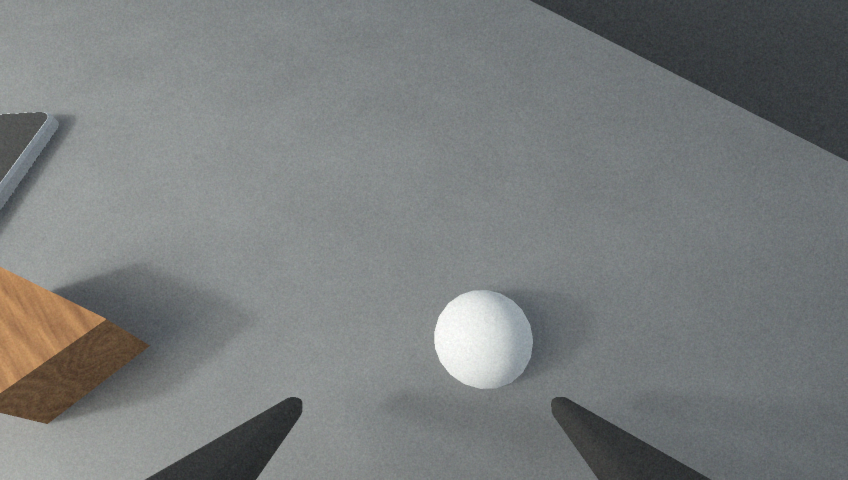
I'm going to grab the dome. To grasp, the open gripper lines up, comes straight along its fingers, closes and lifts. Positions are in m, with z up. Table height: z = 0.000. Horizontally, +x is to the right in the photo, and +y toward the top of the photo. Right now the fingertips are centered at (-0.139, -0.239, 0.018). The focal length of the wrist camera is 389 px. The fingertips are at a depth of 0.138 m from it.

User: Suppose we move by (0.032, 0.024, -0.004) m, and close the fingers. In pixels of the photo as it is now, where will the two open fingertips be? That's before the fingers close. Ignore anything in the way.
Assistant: (395, 345) and (616, 345)

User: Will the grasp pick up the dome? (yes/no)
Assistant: no

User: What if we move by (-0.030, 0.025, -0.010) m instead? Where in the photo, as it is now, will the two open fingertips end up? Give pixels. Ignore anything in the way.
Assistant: (246, 348) and (459, 348)

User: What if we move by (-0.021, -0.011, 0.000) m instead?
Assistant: (233, 441) and (494, 441)
